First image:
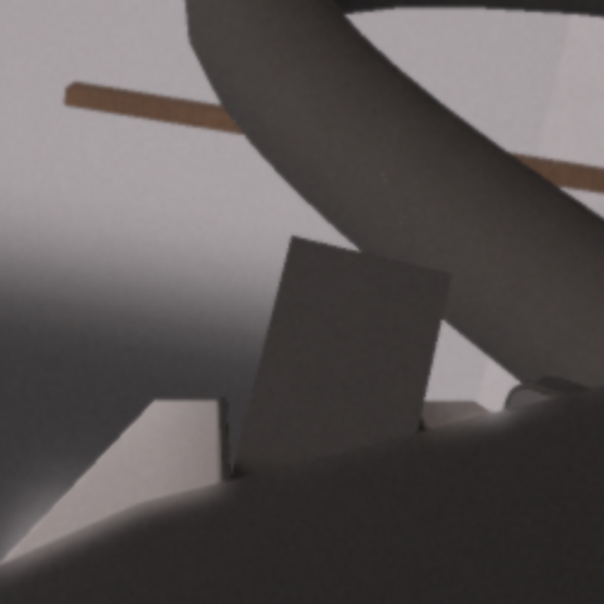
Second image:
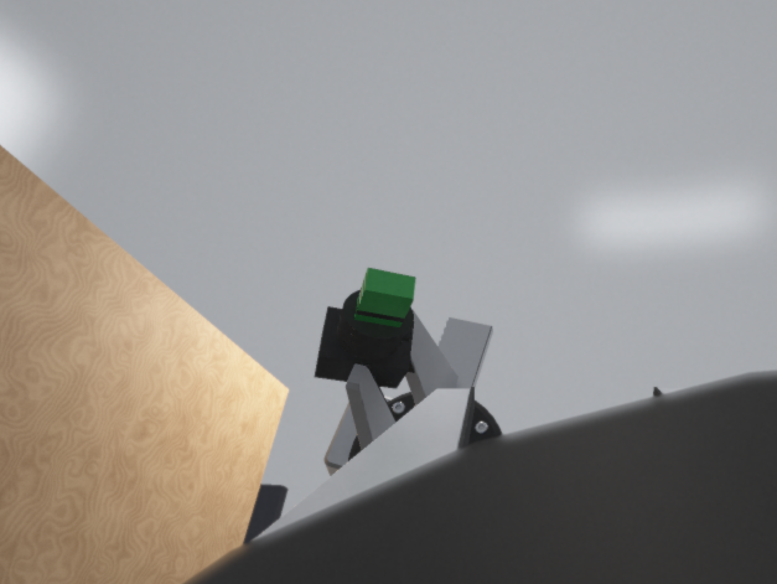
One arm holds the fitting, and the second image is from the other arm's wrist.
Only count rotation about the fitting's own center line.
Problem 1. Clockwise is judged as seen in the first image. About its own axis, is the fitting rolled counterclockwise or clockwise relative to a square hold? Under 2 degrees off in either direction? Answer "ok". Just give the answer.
Clockwise
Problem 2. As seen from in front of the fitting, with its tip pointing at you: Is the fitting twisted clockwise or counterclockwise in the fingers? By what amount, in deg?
Counterclockwise, 14 degrees
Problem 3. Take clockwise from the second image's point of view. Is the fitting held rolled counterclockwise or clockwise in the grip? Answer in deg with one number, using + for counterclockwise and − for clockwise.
14
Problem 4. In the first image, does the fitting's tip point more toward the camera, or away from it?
Away
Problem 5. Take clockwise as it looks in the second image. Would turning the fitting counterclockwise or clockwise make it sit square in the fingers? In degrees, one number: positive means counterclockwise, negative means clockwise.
-14
